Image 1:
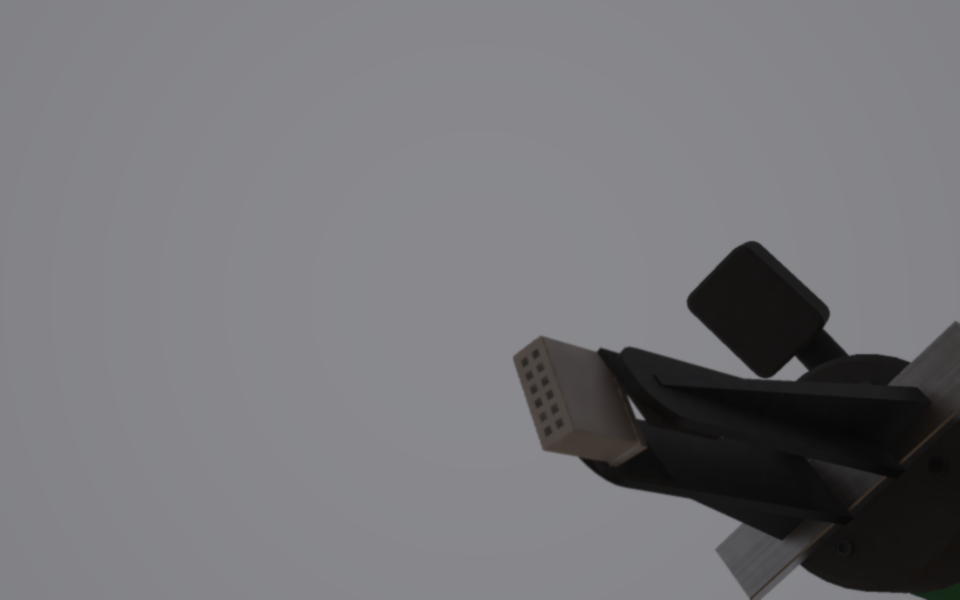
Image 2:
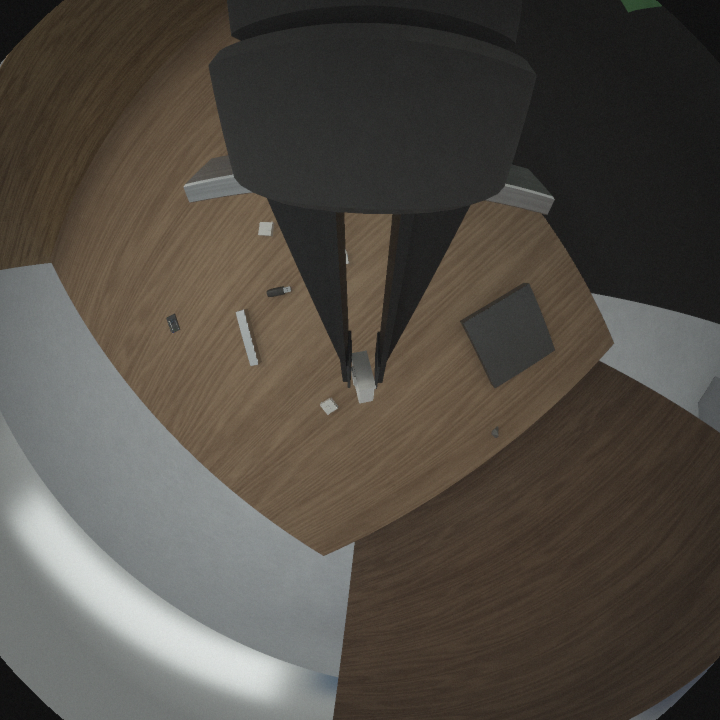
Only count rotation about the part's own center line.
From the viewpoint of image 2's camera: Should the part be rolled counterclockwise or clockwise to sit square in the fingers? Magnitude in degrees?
clockwise, 14°
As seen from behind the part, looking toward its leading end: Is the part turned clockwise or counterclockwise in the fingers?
counterclockwise
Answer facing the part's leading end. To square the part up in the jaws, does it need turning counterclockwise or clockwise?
counterclockwise
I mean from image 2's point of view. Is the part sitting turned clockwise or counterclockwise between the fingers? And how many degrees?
counterclockwise, 14°
